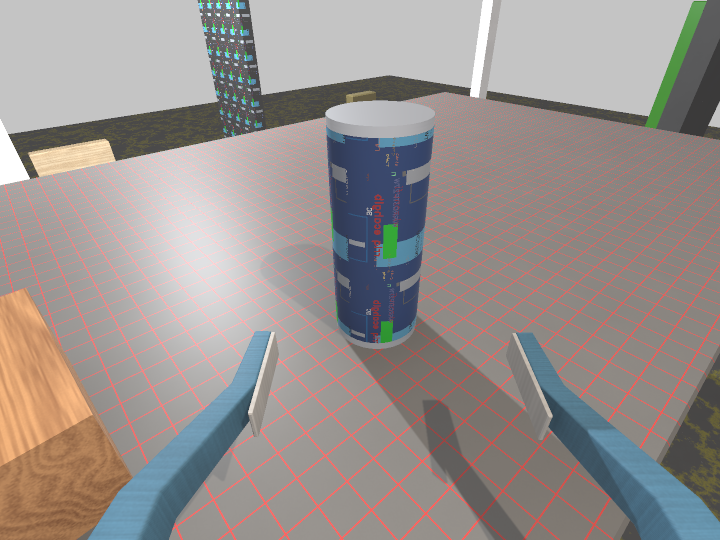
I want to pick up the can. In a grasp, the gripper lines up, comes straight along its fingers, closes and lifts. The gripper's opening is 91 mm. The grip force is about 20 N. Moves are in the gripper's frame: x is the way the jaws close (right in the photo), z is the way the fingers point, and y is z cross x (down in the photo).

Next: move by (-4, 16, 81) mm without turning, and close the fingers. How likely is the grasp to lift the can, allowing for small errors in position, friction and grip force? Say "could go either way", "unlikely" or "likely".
could go either way

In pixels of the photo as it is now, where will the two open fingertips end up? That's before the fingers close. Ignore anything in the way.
(300, 263) and (455, 263)

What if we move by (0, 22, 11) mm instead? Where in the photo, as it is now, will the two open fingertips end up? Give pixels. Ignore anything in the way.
(289, 359) and (492, 361)

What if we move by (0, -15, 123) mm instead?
(310, 186) and (455, 185)

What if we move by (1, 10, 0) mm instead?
(283, 361) and (506, 362)

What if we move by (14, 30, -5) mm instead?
(317, 402) and (531, 404)

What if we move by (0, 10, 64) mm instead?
(301, 271) and (470, 271)

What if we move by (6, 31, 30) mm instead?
(309, 345) and (491, 346)

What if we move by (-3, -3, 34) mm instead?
(283, 285) and (480, 286)

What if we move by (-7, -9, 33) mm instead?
(273, 274) and (475, 275)
